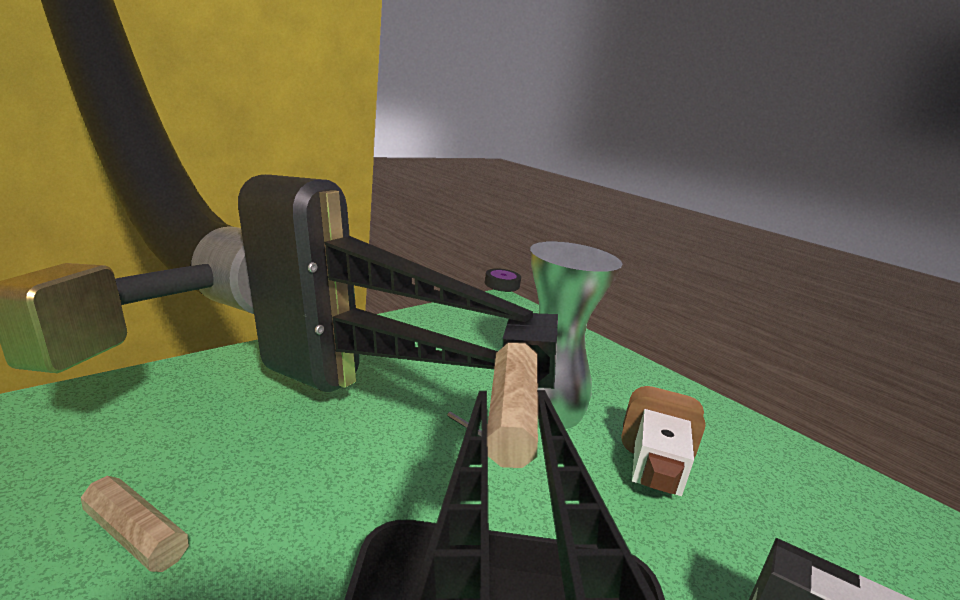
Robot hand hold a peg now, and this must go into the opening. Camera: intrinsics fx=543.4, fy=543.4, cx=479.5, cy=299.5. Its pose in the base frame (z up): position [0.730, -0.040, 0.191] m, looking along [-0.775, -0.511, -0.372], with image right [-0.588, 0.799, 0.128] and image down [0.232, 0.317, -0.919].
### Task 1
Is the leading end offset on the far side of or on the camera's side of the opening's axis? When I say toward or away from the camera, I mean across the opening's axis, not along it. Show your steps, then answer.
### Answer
Leading end at (516, 360), opening at (528, 363)
Gap along the axis ≈ 1.2 mm
Pushed straight in, it lands at (516, 359)
Its miss has a component of 2.1 px towards the camera
Scale that way ≈ 2.37 px/mm
Offset = 2.1 / 2.37 = 0.9 mm
So: Camera's side

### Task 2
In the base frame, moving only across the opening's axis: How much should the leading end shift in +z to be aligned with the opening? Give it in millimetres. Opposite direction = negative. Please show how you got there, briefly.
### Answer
Move right ≈ 4.7 mm, along [-0.45, 0.89, -0.02]
Move away from the camera ≈ 0.9 mm, along [0.04, 0.00, -1.00]
z: 4.7 × -0.02 + 0.9 × -1.0 = -1.0 mm
So: -1.0

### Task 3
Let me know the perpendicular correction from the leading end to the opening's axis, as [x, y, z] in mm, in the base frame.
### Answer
[-2.1, 4.2, -1.0]

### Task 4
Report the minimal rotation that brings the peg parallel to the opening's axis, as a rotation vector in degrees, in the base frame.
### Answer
[3, -5, -5]

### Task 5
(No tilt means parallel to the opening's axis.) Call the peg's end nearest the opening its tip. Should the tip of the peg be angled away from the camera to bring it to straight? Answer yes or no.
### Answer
yes

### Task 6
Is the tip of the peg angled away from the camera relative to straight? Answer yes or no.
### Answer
no

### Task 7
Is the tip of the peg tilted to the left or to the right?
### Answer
The tip is tilted to the left.

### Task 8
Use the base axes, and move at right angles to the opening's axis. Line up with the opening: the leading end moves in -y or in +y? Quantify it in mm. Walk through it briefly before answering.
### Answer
Move right ≈ 4.7 mm, along [-0.45, 0.89, -0.02]
Move away from the camera ≈ 0.9 mm, along [0.04, 0.00, -1.00]
y: 4.7 × 0.89 + 0.9 × 0.0 = 4.2 mm
So: +y, 4.2 mm

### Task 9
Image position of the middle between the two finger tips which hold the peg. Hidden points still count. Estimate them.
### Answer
(511, 398)

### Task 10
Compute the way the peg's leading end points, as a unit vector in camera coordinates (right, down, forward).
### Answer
[0.09, -0.42, 0.90]

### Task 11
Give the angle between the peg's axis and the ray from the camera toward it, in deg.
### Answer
31°
